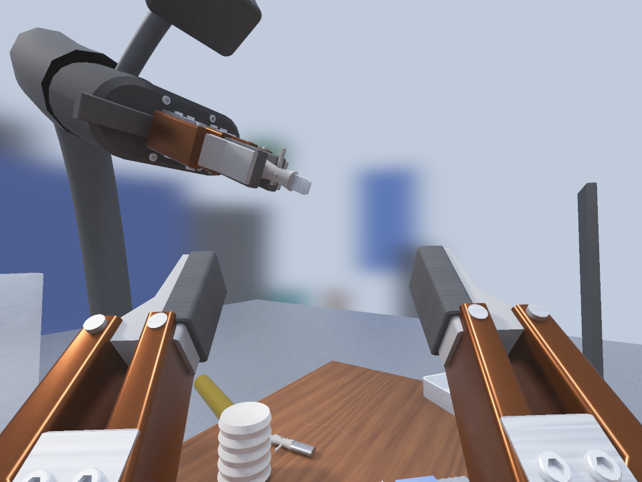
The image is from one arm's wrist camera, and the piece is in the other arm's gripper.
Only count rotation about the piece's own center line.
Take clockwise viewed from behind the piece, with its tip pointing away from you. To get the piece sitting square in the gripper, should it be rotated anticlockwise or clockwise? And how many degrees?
5.6 degrees anticlockwise
